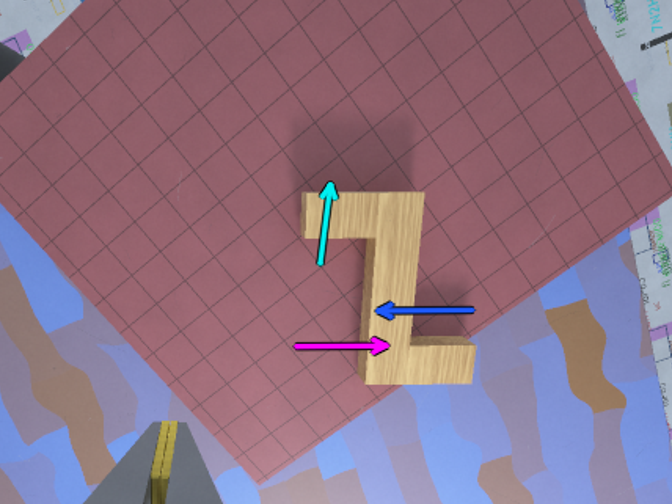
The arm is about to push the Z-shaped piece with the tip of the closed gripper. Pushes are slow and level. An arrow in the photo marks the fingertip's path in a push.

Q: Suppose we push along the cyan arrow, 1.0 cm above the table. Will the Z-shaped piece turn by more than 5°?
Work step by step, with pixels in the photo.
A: The push goes from [320, 263] to [330, 184].
In the photo, it goes mostly up.
The center of mass is at [388, 290].
The push's line passes left of the center of mass.
Pushing up, left of the center of mass, turns it clockwise.
Answer: Yes.
